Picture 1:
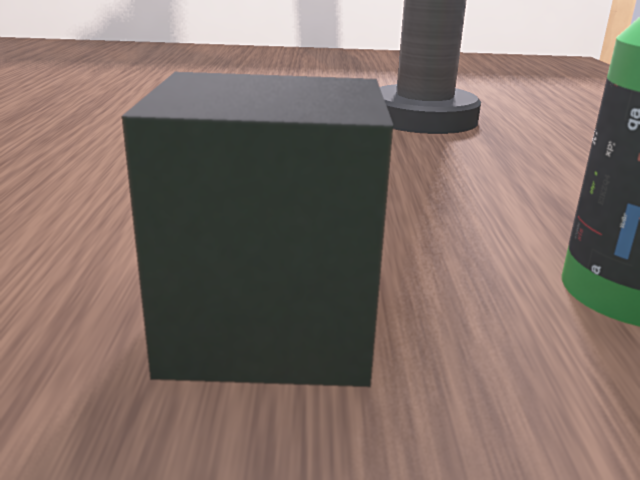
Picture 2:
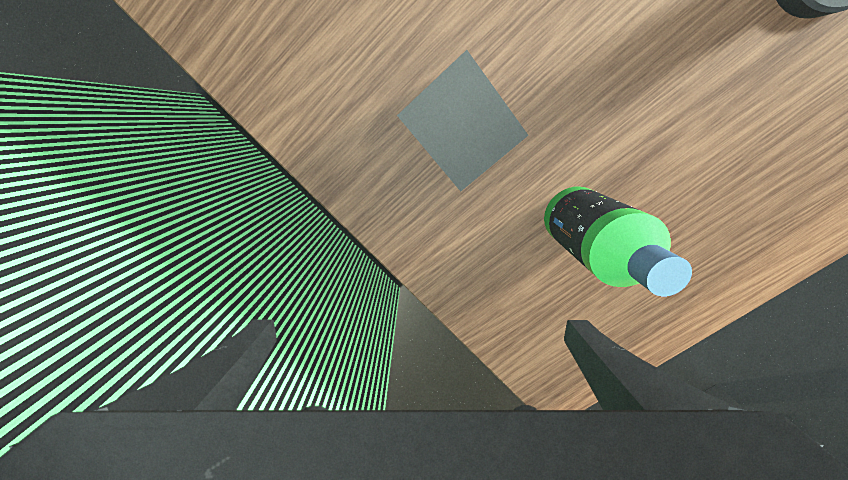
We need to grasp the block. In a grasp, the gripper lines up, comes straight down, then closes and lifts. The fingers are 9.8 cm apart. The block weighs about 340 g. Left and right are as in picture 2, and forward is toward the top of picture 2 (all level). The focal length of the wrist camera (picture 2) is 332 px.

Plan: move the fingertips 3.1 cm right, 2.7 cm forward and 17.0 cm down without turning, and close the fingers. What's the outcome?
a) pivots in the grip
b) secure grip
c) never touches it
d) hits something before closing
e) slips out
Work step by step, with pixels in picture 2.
Open fingertips: (398, 171) and (522, 171)
Their height above the table: 6.7 cm
Way in: clear.
The fingers overlap it by 1.9 cm from their tips.
They meet a corner or a slope.
That's too steep for friction to hold.
Answer: e

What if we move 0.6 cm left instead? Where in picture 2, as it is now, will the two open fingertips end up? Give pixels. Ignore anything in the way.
(256, 329) and (547, 329)

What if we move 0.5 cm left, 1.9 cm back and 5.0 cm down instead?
(312, 302) and (508, 302)

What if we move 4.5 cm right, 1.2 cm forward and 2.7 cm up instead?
(403, 352) and (792, 352)

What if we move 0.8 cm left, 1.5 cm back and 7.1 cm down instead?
(317, 275) and (494, 276)
